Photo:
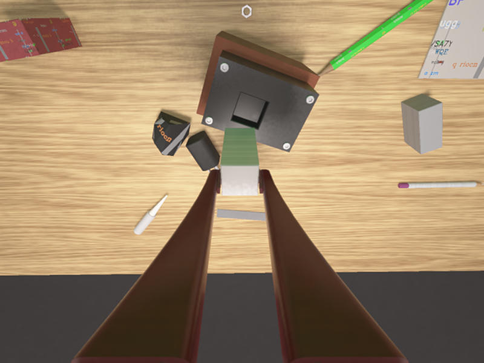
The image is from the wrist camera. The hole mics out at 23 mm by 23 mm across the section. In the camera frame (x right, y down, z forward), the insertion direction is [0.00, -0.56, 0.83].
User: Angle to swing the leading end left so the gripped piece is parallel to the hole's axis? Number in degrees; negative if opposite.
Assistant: -0.1
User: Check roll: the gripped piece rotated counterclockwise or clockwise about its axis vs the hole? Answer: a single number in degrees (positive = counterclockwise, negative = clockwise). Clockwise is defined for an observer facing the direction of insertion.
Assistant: +19.3
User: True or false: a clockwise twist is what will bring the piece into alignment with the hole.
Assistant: True
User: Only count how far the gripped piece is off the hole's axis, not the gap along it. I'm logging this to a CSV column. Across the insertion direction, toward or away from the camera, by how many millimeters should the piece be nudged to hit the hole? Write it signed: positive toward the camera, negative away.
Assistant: 20
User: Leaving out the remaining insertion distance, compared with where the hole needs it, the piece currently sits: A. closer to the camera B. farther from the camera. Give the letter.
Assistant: B
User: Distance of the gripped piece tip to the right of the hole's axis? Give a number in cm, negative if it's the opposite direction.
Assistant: -0.9
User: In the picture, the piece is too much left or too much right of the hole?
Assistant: Too much left
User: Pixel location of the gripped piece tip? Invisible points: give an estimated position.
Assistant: (239, 141)
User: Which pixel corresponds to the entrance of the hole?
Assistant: (249, 111)
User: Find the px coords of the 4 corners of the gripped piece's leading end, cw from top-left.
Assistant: (225, 128), (253, 128), (252, 153), (226, 153)
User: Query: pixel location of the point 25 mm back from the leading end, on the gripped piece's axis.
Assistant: (239, 156)
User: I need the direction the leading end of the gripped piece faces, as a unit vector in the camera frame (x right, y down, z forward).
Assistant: [0.00, -0.56, 0.83]
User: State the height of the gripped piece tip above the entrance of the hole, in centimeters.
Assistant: 1.2 cm
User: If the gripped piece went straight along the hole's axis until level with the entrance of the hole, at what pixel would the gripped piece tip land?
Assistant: (239, 135)
